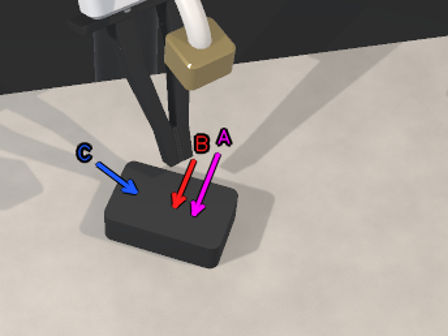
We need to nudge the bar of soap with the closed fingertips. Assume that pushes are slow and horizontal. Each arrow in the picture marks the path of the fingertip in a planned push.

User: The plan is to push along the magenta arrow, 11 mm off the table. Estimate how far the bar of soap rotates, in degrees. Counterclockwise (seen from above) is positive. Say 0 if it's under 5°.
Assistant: -25
